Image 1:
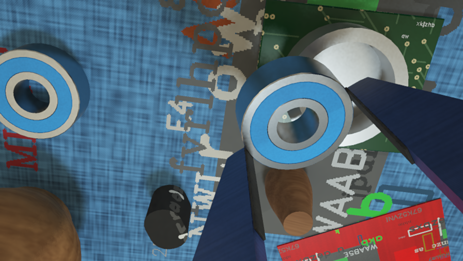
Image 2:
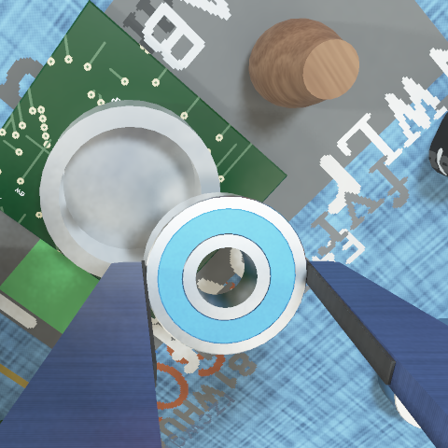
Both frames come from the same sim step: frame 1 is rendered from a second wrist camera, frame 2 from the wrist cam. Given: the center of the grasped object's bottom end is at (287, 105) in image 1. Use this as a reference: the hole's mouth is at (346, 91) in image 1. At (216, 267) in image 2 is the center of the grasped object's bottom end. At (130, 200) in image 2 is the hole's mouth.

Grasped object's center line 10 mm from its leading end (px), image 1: (295, 120)
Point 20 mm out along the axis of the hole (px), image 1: (363, 109)
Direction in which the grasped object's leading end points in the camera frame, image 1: [-0.14, -0.56, 0.82]
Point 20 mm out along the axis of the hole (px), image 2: (132, 224)
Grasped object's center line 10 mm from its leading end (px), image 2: (224, 275)
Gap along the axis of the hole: 14.8 mm
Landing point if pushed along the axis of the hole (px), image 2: (207, 246)
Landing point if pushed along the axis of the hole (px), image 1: (281, 92)
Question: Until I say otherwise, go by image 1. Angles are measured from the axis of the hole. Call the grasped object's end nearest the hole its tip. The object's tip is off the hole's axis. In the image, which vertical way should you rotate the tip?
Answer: Down
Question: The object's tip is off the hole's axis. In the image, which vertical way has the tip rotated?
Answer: Up
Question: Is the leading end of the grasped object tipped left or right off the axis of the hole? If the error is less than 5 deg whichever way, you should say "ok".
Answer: Left
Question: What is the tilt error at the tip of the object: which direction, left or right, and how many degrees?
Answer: Left, 7°
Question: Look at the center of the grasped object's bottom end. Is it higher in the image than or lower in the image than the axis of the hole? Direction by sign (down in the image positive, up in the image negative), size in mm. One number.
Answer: 0.5
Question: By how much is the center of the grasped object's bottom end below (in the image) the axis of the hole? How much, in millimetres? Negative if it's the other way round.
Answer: 0.5
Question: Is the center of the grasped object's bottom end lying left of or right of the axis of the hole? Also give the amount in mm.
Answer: Left, 25.2 mm
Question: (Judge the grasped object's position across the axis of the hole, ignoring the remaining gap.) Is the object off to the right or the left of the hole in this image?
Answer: The left
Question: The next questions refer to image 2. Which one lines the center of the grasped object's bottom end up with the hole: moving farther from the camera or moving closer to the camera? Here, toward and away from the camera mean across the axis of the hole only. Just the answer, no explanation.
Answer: Closer
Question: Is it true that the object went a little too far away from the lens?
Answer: Yes
